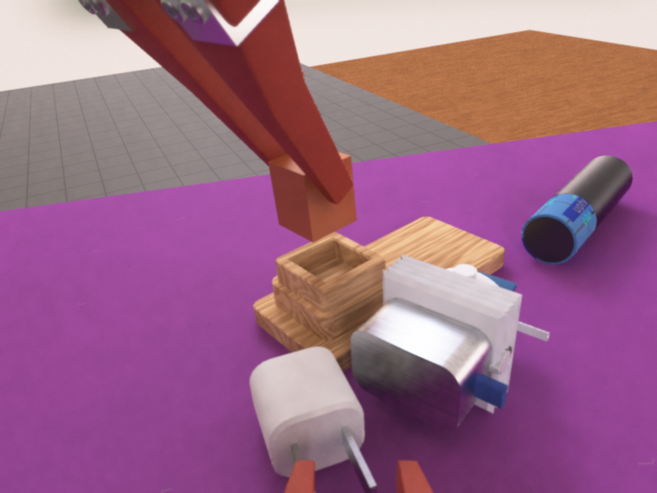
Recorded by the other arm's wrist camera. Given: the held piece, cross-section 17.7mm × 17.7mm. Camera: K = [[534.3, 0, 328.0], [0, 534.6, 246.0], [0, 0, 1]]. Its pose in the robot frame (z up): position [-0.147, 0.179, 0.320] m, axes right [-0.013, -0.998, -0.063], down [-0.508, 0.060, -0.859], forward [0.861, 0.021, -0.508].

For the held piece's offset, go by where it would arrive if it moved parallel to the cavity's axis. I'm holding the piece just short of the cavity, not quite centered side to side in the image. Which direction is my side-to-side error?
Leftward.
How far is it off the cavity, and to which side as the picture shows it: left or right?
3.0 mm to the left
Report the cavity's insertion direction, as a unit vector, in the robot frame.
[0.00, 0.00, -1.00]
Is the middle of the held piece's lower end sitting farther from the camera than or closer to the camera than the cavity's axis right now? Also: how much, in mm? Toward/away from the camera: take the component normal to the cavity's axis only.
farther, 2.3 mm
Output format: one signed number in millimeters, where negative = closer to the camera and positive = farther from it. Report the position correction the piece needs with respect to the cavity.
-2.3
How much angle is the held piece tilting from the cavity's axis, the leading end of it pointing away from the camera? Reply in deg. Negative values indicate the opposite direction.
0
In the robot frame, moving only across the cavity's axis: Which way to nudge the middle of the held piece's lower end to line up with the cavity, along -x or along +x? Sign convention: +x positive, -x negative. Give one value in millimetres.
-2.2
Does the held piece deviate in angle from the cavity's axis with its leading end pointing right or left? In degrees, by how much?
right, 2 degrees
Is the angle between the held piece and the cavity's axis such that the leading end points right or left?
right
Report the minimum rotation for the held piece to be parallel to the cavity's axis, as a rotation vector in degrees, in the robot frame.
[2, 0, 0]
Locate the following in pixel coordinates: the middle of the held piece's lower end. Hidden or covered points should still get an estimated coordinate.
[317, 222]
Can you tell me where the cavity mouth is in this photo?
[329, 258]
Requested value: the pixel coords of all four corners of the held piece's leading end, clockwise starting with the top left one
[278, 224], [321, 205], [356, 220], [313, 243]
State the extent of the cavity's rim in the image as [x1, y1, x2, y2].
[289, 238, 370, 281]
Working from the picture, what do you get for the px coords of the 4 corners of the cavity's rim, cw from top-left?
[289, 258], [333, 238], [370, 258], [326, 281]
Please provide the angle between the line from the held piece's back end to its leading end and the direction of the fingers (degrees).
30 degrees
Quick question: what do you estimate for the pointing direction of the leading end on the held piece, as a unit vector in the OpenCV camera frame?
[0.10, 0.86, 0.51]
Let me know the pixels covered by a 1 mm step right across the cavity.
3.1
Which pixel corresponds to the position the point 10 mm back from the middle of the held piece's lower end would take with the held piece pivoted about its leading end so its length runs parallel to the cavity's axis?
[315, 194]
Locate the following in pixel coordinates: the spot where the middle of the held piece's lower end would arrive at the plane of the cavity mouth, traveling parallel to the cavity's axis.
[320, 255]
